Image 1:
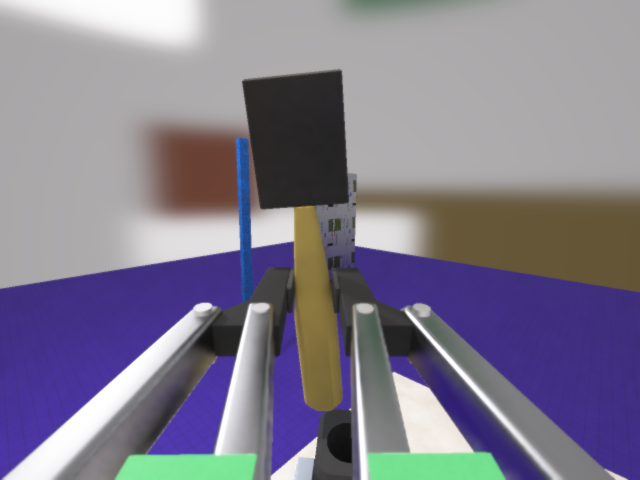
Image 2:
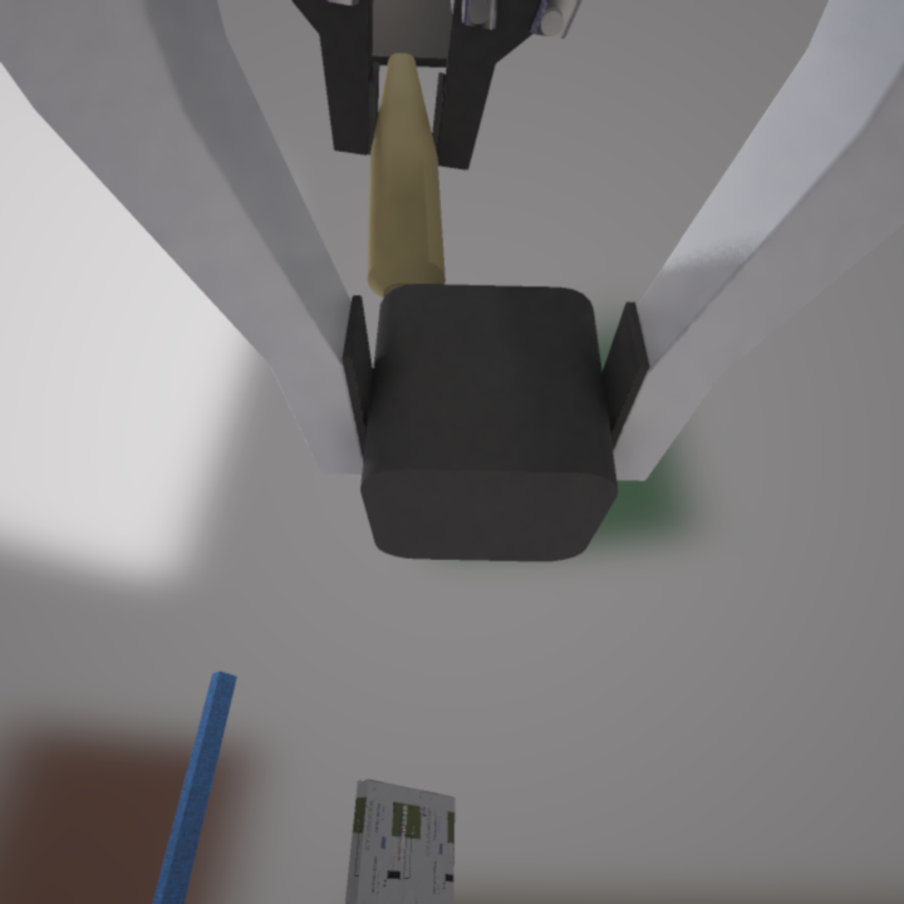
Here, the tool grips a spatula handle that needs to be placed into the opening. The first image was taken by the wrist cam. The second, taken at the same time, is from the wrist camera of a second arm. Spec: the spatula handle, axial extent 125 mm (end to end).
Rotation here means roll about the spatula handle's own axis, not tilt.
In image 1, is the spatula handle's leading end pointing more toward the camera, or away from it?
away
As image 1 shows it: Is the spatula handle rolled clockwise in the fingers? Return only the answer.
yes
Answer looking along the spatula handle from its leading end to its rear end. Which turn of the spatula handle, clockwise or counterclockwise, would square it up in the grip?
clockwise
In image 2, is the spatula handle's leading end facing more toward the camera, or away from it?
toward
